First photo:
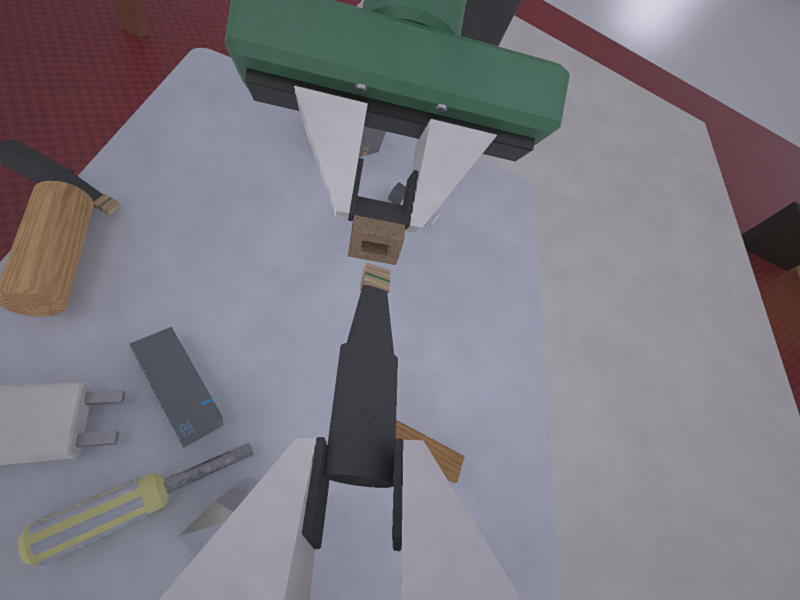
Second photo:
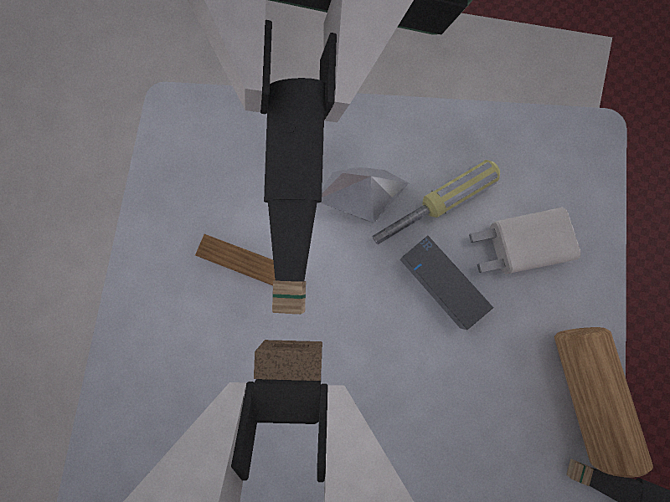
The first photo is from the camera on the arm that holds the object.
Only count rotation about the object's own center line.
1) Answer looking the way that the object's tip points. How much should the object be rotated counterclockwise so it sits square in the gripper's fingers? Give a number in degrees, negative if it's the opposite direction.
26
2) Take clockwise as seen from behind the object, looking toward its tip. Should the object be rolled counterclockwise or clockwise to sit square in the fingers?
Counterclockwise
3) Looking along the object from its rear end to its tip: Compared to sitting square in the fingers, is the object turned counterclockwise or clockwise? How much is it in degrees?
Clockwise, 26 degrees
